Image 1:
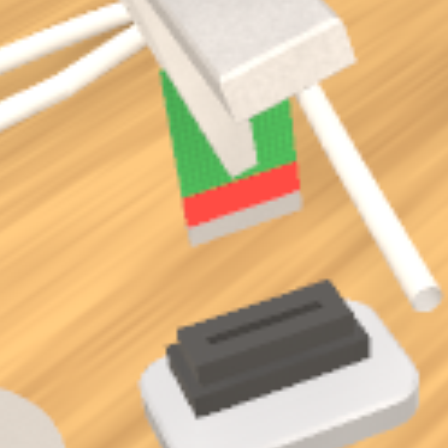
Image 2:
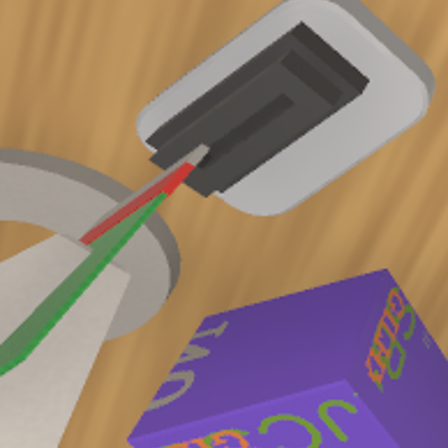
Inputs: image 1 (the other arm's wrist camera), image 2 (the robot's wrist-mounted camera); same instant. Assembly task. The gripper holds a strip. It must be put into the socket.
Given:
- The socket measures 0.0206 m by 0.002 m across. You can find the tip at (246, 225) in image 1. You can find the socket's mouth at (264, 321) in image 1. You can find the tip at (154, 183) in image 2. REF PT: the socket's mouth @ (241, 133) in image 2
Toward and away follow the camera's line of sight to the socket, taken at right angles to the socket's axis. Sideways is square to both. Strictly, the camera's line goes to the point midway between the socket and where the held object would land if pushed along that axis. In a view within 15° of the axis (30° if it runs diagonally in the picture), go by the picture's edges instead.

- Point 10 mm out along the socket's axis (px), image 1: (259, 277)
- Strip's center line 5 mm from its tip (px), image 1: (242, 202)
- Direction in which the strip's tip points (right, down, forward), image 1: [0.04, 0.82, 0.58]
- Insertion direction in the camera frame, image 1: [0.02, 0.83, 0.56]
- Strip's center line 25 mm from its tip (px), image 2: (22, 328)
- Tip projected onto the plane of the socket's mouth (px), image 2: (217, 115)
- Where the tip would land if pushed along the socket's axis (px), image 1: (255, 306)
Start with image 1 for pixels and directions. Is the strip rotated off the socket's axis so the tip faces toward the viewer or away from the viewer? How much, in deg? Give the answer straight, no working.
Away, 1°
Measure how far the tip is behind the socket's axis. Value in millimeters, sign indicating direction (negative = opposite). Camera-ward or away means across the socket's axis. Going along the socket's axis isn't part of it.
4
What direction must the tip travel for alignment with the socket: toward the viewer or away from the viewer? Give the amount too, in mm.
Toward, 4 mm
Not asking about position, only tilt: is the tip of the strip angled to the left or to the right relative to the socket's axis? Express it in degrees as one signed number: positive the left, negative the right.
-2
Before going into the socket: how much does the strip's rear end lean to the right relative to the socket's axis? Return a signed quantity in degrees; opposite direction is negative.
-2
